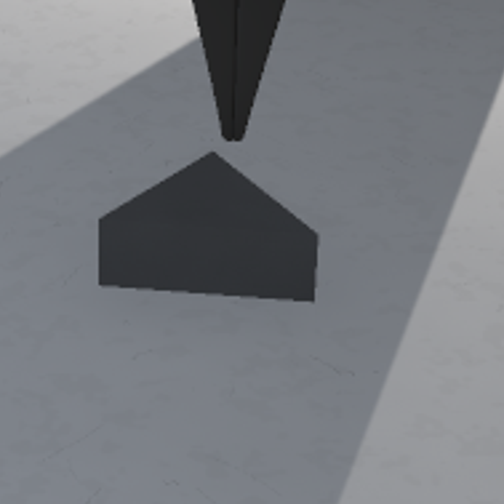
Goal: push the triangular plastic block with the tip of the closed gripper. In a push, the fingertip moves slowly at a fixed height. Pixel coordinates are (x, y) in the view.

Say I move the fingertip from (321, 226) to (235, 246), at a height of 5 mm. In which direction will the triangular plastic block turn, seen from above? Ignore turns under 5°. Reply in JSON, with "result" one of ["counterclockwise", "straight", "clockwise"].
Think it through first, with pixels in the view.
In the view, it goes mostly left.
The center of mass is at (208, 233). Projected to the push's height, it's at (207, 251).
The push's line passes through the center of mass.
Pushing left, through the center of mass, slides it with almost no turn.
Answer: {"result": "straight"}
